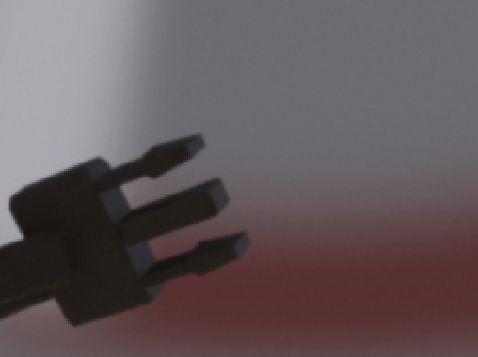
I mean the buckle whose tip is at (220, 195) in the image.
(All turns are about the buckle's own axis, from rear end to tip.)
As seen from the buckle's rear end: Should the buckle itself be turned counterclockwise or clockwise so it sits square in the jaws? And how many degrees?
22 deg counterclockwise
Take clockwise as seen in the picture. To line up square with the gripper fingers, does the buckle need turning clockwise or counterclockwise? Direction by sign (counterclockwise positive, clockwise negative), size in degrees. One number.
-22
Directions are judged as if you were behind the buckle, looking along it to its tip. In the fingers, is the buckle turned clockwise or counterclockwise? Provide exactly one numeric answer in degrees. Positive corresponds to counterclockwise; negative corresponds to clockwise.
-22
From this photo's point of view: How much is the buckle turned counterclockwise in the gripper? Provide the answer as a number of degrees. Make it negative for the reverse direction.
22
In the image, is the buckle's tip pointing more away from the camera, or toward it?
Toward
